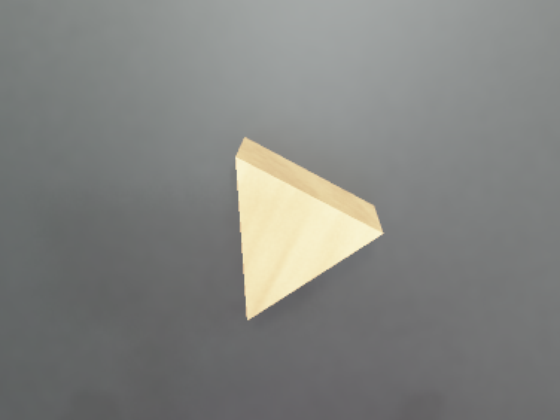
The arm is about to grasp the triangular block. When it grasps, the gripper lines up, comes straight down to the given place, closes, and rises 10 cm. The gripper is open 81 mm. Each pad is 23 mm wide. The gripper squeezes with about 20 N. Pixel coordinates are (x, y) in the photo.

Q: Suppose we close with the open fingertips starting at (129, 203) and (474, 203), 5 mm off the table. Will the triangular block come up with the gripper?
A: Yes.
